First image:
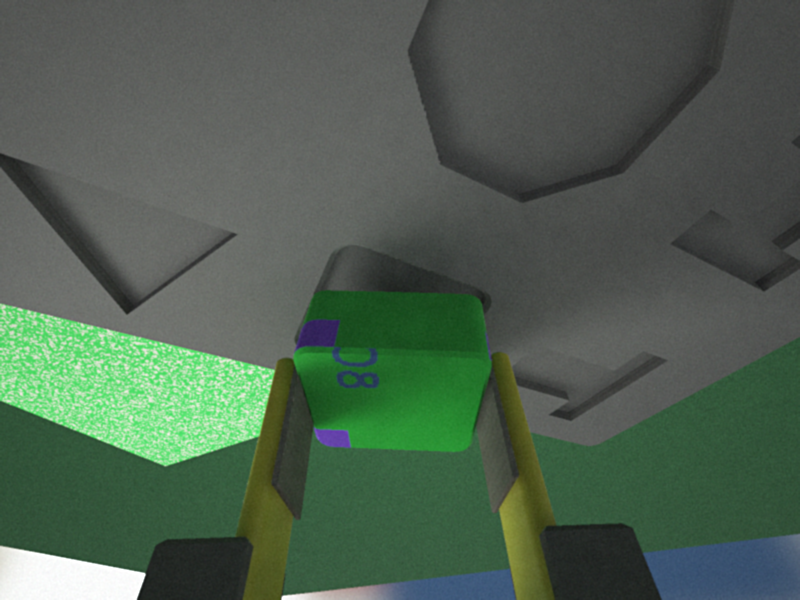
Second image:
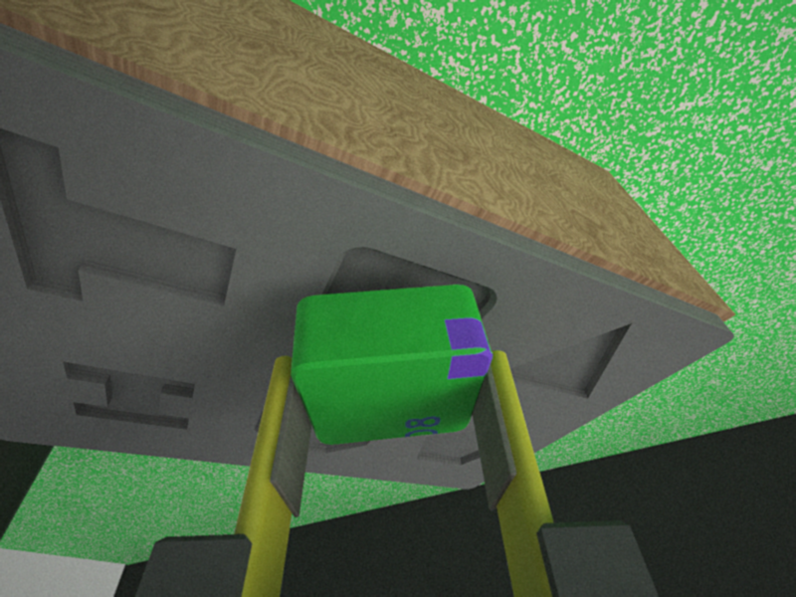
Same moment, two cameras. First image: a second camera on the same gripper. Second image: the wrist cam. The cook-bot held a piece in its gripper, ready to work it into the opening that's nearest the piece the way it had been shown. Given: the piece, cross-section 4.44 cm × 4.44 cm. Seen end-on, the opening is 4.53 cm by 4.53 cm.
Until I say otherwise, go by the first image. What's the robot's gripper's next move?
Tilt the piece's rear end 3° right and 2° to the far side, pivoting on its leading end. Roll it 26° clockwise, as seen from its rear end. Shift the piece 0.0025 m left and 0.0017 m to the near side. Then push it straight in.
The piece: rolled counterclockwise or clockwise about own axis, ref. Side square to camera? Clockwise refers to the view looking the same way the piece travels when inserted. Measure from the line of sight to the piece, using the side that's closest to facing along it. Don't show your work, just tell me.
counterclockwise
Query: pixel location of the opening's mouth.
(388, 324)
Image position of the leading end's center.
(396, 347)
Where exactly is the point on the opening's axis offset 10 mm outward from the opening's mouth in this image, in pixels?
(387, 350)
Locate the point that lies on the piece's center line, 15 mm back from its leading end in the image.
(393, 390)
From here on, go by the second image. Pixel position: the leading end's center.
(387, 339)
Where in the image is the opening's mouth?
(394, 323)
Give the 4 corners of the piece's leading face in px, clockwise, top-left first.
(298, 296), (470, 283), (451, 370), (323, 382)
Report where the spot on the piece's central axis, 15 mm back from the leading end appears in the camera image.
(392, 386)
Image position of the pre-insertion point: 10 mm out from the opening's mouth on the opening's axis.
(396, 349)
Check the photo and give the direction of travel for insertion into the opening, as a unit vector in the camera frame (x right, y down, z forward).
[-0.05, -0.72, 0.69]
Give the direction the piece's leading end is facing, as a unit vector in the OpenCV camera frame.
[-0.11, -0.75, 0.66]
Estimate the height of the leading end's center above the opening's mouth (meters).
0.0075
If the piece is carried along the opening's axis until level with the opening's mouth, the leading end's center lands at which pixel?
(386, 319)
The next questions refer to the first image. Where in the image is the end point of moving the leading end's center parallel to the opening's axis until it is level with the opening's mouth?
(396, 327)
